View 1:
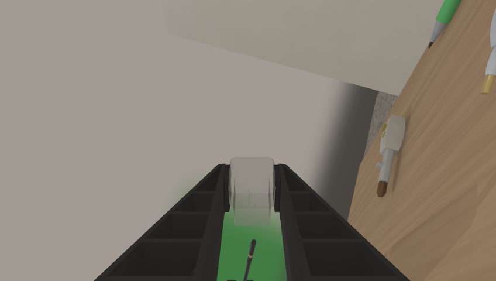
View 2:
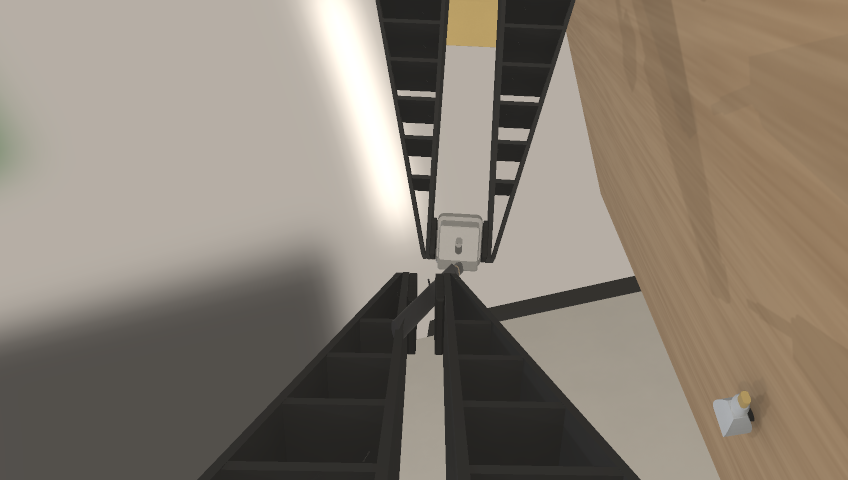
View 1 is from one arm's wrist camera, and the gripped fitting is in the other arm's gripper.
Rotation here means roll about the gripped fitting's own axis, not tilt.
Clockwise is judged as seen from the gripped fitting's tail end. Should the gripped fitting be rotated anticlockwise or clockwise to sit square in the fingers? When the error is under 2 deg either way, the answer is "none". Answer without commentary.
clockwise

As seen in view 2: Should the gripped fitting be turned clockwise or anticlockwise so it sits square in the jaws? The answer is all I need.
clockwise

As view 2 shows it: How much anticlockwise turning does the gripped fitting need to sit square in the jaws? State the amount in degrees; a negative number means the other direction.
-13
